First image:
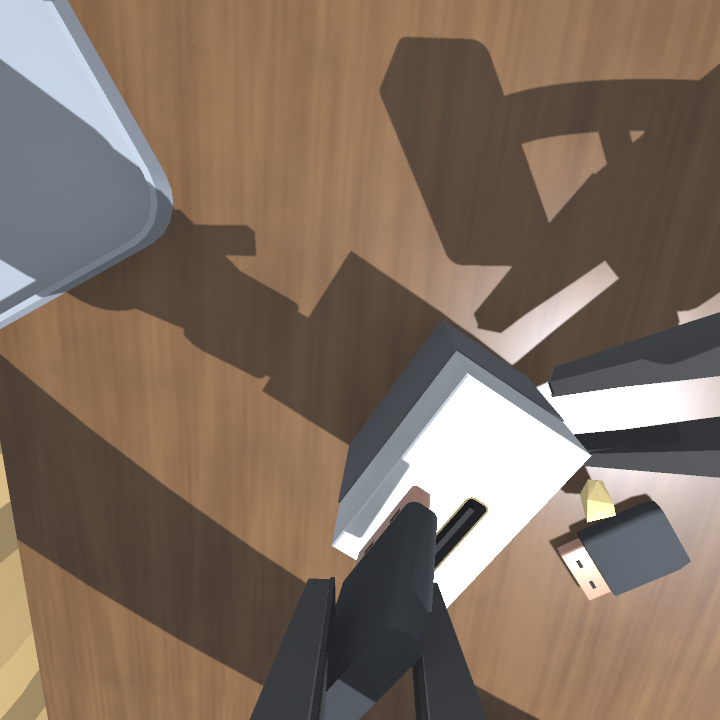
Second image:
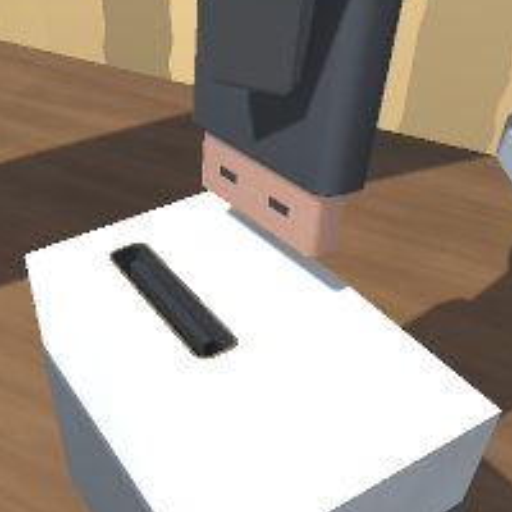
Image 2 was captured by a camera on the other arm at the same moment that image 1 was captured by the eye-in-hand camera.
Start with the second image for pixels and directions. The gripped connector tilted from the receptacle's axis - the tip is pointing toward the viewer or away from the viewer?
Toward
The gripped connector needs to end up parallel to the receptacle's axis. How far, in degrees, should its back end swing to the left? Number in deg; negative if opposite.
3
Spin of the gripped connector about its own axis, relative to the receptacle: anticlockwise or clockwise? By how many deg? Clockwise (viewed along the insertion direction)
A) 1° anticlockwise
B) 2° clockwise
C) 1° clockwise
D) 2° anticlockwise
D
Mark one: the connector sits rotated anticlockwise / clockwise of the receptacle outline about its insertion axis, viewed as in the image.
anticlockwise
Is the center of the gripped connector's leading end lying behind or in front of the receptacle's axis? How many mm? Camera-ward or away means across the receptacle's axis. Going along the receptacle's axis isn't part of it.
Behind, 11.9 mm
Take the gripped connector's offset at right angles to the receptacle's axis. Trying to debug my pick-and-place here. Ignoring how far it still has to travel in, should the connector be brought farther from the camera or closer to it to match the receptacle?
Closer
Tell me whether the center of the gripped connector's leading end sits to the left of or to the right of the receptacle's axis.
Right
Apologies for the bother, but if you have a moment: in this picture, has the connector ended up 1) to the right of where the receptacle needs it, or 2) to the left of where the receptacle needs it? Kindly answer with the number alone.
1
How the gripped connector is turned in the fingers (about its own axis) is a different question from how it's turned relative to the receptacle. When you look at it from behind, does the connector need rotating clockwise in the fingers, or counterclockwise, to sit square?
counterclockwise
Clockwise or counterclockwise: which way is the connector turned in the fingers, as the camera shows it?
clockwise
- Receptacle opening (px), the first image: [447, 538]
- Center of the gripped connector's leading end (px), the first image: [393, 525]
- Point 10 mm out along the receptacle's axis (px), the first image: [451, 561]
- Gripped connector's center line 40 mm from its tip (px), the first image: [369, 645]
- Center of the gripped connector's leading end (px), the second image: [263, 215]
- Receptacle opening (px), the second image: [168, 295]
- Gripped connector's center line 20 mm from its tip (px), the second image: [276, 100]
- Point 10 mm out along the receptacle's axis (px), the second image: [166, 248]
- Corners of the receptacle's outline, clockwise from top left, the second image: [108, 254], [141, 242], [238, 343], [201, 360]
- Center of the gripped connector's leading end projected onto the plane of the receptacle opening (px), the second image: [260, 254]
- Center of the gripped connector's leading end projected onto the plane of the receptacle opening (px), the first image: [393, 508]
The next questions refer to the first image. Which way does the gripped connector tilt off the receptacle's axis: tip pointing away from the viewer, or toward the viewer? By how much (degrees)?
Away, 1°
